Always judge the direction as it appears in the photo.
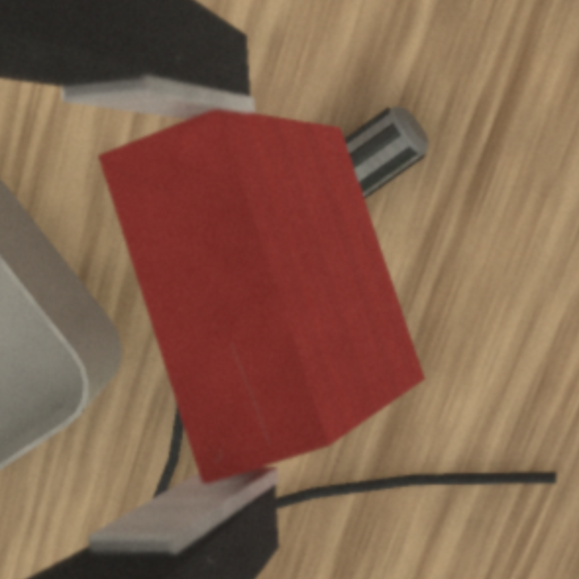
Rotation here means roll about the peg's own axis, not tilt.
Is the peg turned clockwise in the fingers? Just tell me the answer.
no
